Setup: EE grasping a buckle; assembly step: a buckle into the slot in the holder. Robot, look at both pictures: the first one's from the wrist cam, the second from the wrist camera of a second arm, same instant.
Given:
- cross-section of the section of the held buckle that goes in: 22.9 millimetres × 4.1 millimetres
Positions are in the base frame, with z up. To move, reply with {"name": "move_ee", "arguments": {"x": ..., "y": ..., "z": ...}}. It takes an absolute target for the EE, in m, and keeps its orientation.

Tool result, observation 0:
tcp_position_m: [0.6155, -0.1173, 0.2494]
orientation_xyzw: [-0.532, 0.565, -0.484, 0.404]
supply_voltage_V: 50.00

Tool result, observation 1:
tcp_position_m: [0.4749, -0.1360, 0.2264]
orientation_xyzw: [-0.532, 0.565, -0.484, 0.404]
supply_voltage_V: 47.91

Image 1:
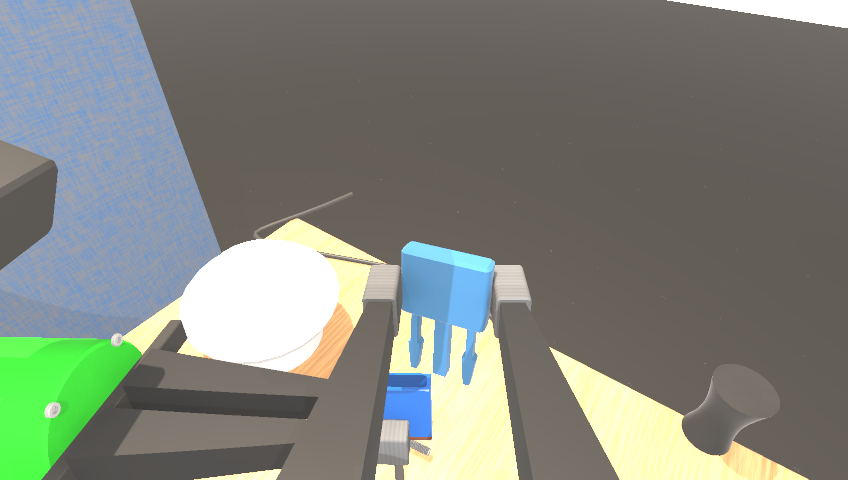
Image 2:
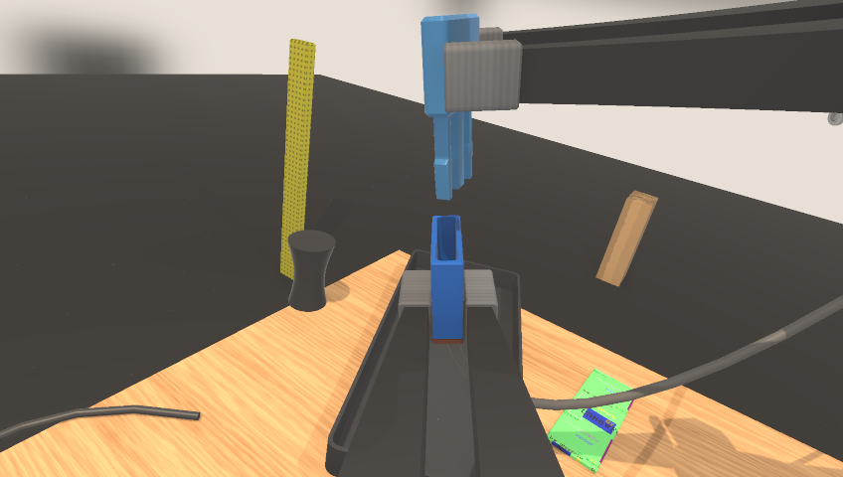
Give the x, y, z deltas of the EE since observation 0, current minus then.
[-0.1406, -0.0187, -0.0230]
